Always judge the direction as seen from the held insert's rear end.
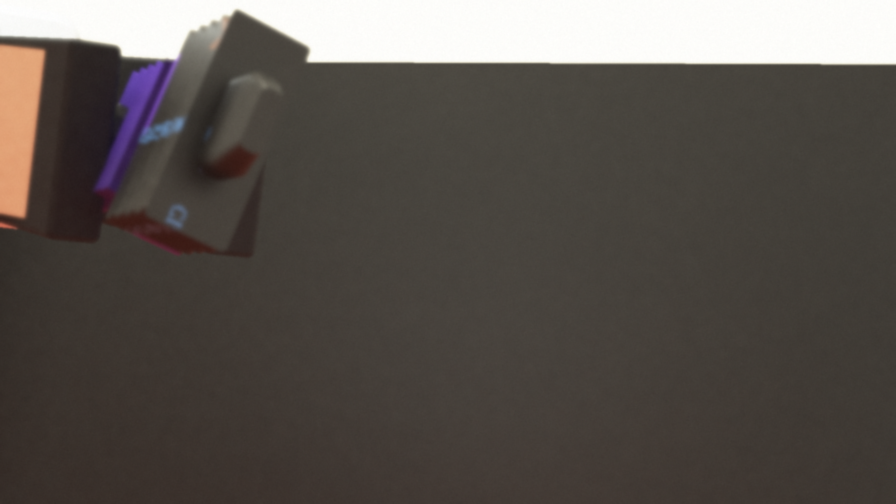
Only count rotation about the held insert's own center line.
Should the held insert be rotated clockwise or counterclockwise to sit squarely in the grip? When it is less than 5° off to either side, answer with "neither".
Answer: Clockwise

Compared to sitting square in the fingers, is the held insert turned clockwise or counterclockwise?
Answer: Counterclockwise
